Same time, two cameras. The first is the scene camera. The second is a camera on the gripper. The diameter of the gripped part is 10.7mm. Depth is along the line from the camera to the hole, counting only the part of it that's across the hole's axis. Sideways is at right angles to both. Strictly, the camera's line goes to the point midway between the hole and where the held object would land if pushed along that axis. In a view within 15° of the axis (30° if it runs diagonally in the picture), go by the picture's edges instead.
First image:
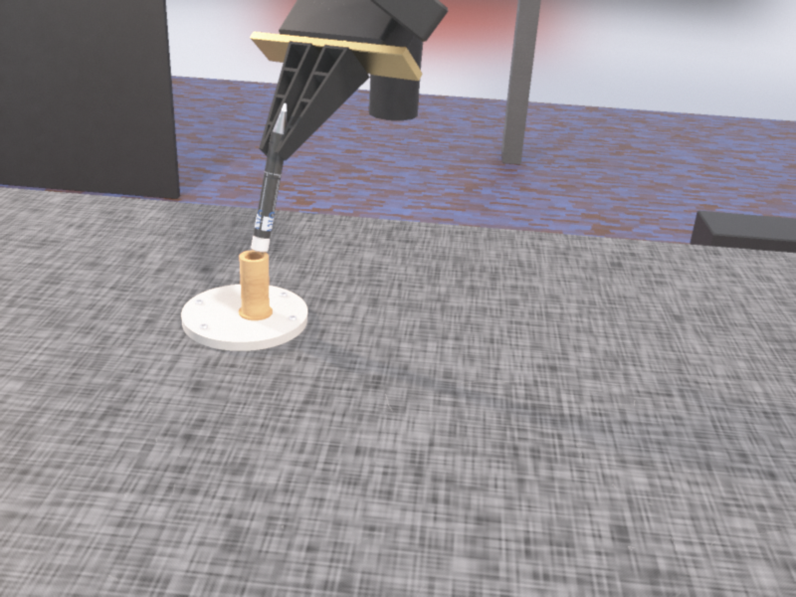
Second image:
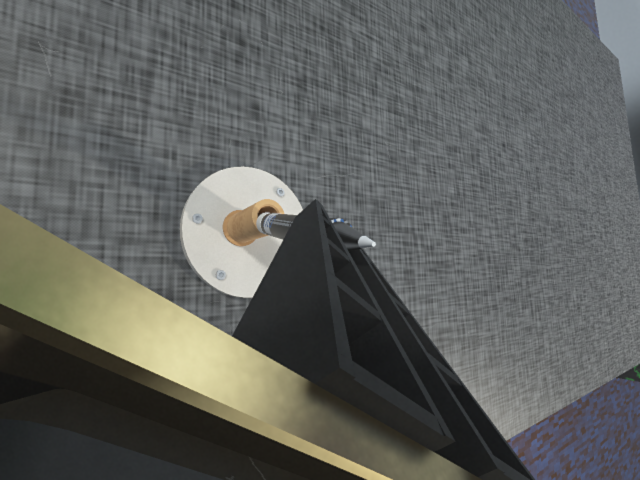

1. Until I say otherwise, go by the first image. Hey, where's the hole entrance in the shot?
[253, 255]
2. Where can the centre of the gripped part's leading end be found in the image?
[259, 250]
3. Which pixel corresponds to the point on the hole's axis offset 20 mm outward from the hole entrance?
[252, 226]
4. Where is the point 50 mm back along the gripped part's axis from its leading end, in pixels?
[272, 173]
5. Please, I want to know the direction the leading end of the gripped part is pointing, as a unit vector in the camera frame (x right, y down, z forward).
[-0.21, 0.94, 0.25]
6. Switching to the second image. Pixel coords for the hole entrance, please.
[269, 216]
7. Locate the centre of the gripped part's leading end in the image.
[266, 223]
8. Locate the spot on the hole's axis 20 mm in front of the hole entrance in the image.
[287, 208]
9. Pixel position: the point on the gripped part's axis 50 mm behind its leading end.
[304, 230]
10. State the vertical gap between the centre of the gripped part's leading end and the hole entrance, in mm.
2 mm
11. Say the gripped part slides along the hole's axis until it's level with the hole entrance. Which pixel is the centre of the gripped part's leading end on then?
[264, 224]
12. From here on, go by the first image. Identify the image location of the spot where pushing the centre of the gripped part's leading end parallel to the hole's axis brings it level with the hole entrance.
[259, 253]
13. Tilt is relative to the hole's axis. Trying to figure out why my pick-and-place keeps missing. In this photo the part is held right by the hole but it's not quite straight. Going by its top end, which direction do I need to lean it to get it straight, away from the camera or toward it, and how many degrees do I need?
Toward the camera, 10°
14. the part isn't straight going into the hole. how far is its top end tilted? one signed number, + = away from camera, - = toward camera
+10°
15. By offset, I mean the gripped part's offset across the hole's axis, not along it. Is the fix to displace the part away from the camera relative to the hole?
No
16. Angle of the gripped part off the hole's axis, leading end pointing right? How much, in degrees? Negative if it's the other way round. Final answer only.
-11
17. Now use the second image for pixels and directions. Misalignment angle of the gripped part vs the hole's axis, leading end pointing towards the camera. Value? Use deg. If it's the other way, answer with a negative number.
-13
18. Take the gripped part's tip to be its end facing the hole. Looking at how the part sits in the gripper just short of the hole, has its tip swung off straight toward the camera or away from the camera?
Its tip has swung 13° away from the camera.
